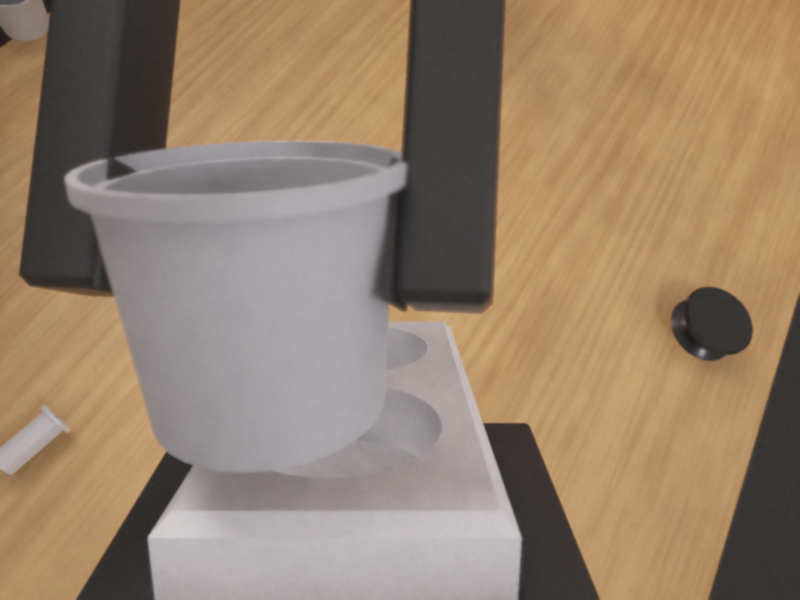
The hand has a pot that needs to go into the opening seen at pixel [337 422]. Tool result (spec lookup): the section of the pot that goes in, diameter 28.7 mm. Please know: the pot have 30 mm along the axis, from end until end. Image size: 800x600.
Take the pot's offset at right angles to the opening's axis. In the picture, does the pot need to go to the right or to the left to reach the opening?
It needs to go to the right.
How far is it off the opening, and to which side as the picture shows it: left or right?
9.2 mm to the left
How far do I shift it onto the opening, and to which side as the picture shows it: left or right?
9.2 mm to the right
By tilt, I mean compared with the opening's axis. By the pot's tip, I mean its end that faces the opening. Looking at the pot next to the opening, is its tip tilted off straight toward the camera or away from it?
Its tip is tilted off away from the camera.
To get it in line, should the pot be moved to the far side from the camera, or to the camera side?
To the far side from the camera, 17.6 mm.
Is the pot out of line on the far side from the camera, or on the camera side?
On the camera side, 17.6 mm.
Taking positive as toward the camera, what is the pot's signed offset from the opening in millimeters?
+17.6 mm
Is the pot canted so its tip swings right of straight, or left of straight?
Right
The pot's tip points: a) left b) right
b
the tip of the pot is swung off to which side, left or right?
right
